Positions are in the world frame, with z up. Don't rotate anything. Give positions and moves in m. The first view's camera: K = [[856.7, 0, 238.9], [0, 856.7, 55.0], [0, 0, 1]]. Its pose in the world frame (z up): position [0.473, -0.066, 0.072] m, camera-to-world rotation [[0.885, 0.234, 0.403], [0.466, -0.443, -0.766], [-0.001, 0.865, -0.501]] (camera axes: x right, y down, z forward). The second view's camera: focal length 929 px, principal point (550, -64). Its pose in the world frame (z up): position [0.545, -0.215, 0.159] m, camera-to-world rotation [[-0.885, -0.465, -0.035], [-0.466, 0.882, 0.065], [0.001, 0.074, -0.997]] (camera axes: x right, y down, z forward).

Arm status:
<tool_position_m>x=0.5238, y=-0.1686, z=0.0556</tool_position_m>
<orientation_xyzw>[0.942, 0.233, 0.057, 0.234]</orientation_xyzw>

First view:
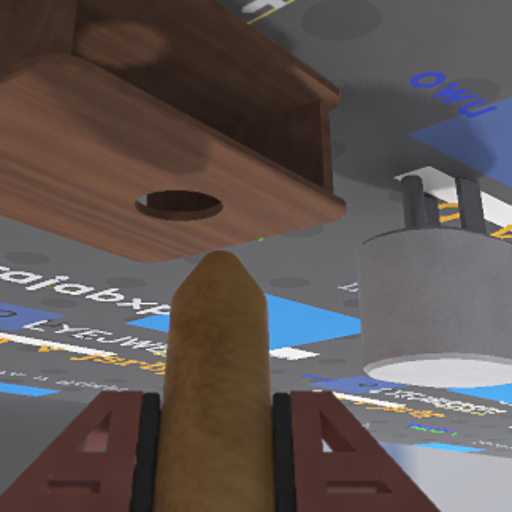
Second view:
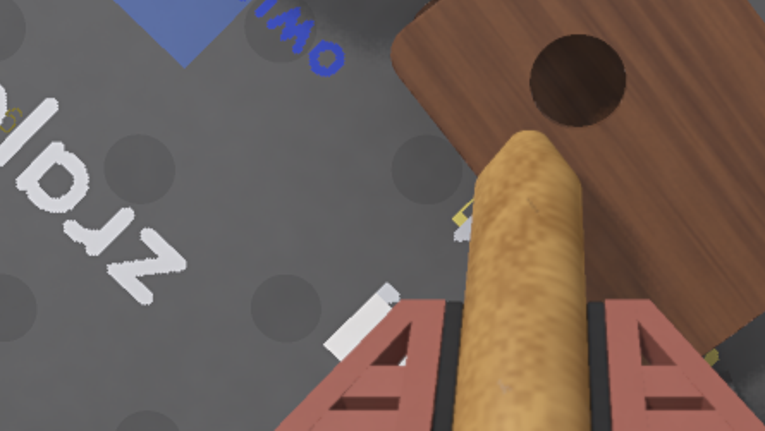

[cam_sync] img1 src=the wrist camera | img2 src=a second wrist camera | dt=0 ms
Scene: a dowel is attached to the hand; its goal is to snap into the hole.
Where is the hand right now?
x=0.5238, y=-0.1686, z=0.0556
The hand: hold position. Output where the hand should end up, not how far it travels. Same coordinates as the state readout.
x=0.5238, y=-0.1686, z=0.0556
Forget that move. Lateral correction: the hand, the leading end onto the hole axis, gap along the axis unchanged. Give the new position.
x=0.5204, y=-0.1774, z=0.0556
